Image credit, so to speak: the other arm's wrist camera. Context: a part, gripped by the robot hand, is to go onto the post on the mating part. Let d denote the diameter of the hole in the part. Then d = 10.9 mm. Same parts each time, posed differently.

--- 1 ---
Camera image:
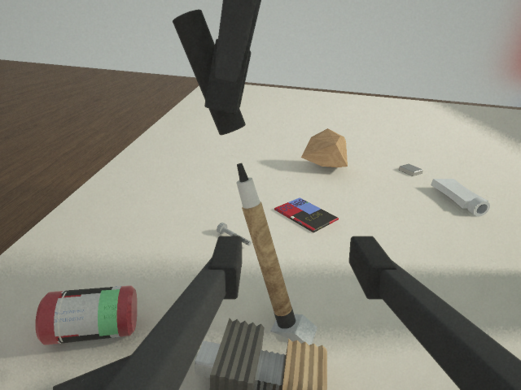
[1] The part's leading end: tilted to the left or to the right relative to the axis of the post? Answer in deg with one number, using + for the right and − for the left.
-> 6

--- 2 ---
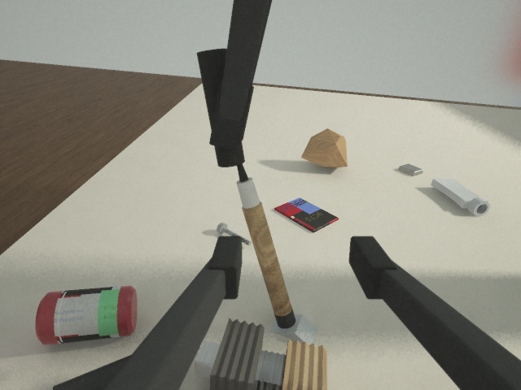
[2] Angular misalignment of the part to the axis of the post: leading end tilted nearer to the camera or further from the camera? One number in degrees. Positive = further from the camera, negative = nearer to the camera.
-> 1
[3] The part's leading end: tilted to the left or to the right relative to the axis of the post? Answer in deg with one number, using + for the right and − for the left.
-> -7

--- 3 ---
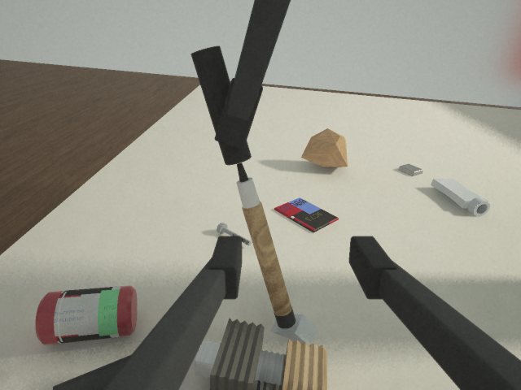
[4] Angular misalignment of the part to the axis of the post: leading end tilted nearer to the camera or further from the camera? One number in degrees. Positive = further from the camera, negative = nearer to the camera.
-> 0
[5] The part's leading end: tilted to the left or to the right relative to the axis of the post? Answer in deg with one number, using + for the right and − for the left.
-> 0

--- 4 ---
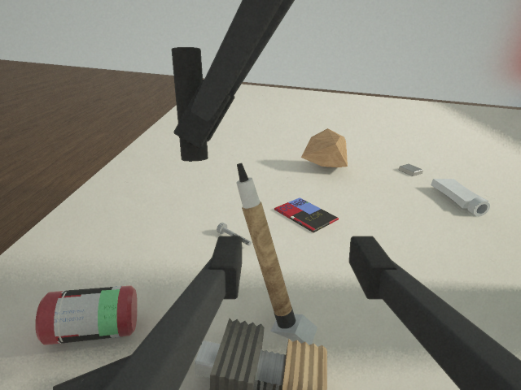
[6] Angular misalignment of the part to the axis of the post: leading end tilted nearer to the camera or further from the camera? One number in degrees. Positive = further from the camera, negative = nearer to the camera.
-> -1
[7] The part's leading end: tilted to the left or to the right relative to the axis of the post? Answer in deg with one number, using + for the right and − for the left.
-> -14

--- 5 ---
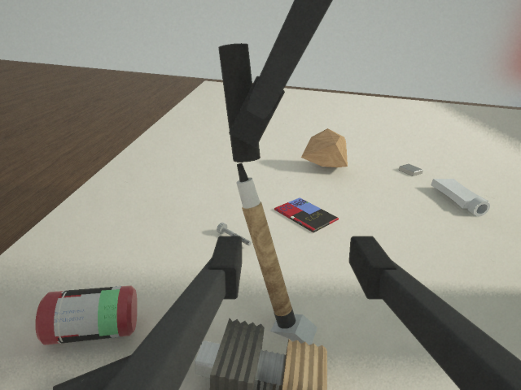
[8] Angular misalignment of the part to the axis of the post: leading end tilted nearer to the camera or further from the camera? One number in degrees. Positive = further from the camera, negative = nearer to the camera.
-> -2
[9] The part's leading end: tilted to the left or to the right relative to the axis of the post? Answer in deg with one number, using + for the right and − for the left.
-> -9

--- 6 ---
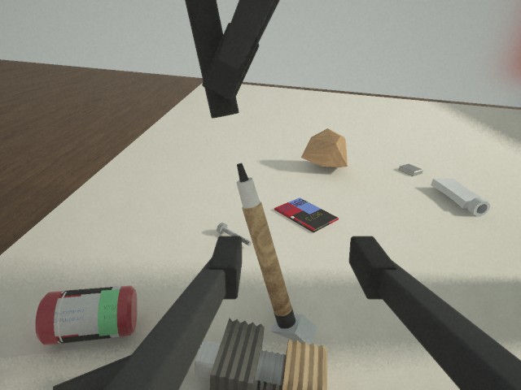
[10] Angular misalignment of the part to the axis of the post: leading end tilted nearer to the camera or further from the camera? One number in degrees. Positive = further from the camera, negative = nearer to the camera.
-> -3
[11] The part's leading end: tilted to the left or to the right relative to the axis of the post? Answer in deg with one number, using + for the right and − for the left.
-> -5

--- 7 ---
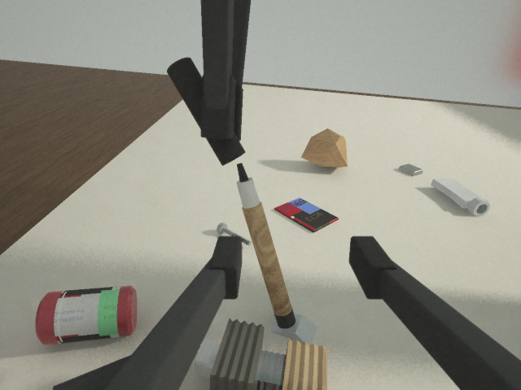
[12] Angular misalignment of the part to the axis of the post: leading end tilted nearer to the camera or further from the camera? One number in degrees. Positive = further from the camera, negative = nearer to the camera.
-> -15
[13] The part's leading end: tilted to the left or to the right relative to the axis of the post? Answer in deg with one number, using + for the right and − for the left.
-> 14
